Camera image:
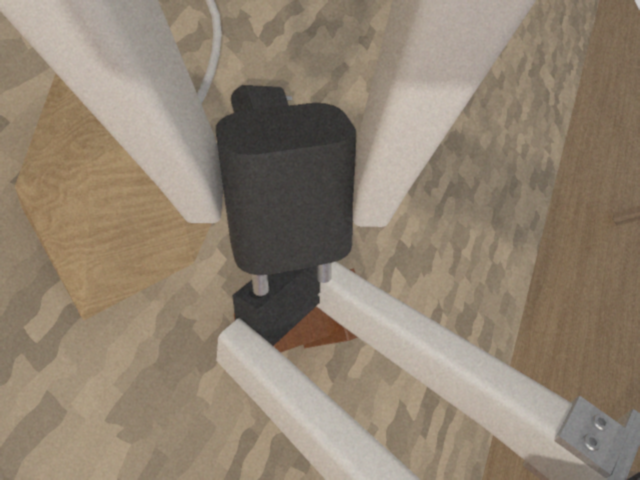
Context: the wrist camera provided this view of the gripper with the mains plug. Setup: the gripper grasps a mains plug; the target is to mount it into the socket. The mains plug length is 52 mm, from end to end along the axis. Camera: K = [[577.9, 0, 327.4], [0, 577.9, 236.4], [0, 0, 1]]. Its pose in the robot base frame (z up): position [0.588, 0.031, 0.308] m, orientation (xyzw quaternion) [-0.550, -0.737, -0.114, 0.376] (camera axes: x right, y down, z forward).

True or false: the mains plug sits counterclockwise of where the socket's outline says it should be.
False.
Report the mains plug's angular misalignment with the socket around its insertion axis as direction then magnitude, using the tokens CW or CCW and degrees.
CW 36
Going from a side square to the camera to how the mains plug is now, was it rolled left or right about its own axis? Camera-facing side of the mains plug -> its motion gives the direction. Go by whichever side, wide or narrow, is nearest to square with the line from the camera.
right
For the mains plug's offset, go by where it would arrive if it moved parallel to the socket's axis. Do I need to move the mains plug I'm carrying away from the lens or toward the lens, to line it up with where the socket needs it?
I need to move it away from the lens.
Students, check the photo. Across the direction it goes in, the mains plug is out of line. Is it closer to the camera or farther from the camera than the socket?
Closer
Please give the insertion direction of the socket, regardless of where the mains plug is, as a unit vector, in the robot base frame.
[0.39, 0.64, -0.66]
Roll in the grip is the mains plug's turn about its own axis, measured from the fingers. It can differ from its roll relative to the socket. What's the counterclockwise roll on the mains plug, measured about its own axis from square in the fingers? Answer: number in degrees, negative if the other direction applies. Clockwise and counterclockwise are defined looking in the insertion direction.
16
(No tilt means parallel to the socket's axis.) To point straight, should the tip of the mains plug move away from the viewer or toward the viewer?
away
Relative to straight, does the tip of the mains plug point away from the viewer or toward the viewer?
toward
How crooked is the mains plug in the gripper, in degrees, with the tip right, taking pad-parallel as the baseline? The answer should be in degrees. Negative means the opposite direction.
1
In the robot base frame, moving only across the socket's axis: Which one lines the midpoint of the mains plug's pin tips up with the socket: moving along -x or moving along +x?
-x
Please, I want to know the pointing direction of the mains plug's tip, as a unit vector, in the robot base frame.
[0.43, 0.65, -0.63]
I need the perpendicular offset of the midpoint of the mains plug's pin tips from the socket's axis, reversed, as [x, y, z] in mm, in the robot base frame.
[-7.3, -2.1, -6.3]
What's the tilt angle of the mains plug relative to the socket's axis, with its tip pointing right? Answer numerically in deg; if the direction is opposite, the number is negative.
1
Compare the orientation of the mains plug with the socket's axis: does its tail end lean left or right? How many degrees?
left, 1°
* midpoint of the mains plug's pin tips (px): (292, 285)
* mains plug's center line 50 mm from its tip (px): (285, 133)
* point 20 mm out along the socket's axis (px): (276, 226)
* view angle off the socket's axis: 44°
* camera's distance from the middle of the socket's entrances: 18.0 cm
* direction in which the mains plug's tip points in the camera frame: [0.00, 0.78, 0.62]
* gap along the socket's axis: 4 mm
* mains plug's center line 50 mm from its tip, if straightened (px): (290, 139)
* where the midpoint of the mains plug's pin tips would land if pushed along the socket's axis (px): (293, 295)
